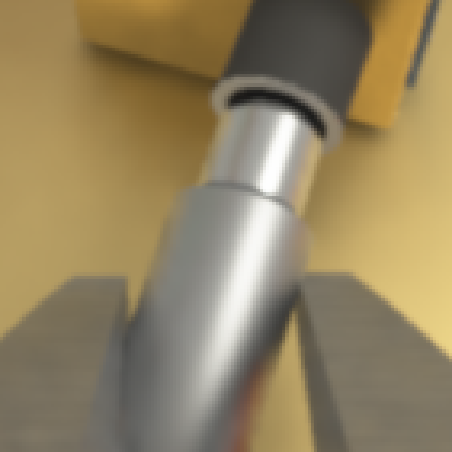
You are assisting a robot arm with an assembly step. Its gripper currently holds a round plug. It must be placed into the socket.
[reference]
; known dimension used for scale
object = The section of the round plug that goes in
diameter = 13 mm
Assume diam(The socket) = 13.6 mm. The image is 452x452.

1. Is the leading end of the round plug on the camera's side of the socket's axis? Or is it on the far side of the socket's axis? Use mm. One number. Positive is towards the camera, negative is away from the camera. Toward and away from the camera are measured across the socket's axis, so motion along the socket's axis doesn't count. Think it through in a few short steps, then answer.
Tip at (274, 121), socket at (276, 118)
Gap along the axis ≈ 2.9 mm
Pushed straight in, it lands at (281, 102)
Its miss has a component of 16.7 px towards the camera
Scale that way ≈ 4.05 px/mm
Offset = 16.7 / 4.05 = 4.1 mm
Answer: 4.1
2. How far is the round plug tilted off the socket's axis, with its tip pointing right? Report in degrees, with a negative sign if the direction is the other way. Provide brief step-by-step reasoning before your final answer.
Tip at (274, 121)
30 mm back along its center line: (203, 345)
If it were straight, that would be at (192, 338)
The difference has a component of 13.0 px right
At about 8.78 px/mm, that's 13.0 / 8.78 = 1.5 mm
Its rear end leans asin(1.5 / 30) = 3° that way, so its tip points left
Answer: -3
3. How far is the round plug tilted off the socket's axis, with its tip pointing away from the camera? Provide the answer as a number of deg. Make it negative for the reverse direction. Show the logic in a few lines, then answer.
If it were straight, the round plug would be seen about 60° from end-on
It's seen about 63° from end-on
Its rear end leans 63 - 60 = 3° away from the camera, so its tip points towards the camera
Answer: -3
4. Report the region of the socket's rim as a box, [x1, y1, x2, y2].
[226, 86, 327, 148]
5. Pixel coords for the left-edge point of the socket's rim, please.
(226, 99)
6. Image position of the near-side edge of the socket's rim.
(286, 92)
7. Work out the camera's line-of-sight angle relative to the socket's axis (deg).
60
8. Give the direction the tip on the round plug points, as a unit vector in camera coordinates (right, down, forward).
[0.30, -0.90, 0.33]
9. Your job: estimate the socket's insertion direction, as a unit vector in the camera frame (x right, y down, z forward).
[0.34, -0.87, 0.37]
